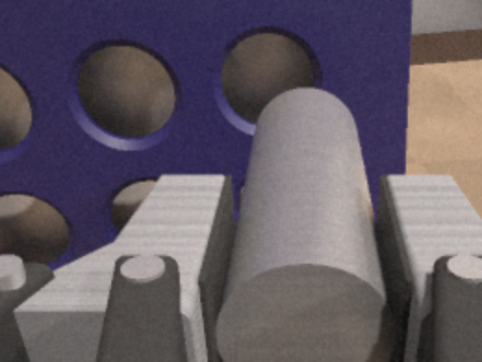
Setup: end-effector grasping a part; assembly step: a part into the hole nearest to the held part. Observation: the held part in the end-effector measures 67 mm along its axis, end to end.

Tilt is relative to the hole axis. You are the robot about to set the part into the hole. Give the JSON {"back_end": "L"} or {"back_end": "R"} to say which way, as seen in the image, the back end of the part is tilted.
{"back_end": "L"}
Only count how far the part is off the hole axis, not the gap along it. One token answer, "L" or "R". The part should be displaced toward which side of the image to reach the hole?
L
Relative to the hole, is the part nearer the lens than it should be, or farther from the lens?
Farther
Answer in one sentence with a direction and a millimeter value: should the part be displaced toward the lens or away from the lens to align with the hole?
It should be displaced 8 mm toward the lens.
